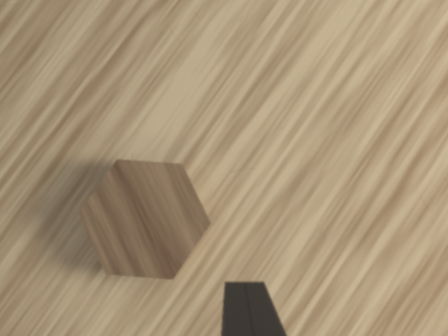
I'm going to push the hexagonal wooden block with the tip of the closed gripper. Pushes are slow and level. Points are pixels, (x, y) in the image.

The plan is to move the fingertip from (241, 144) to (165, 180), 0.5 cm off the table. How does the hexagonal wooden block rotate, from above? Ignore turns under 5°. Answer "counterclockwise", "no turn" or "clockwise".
counterclockwise

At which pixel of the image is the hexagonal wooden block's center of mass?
(146, 218)

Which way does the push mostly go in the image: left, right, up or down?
left
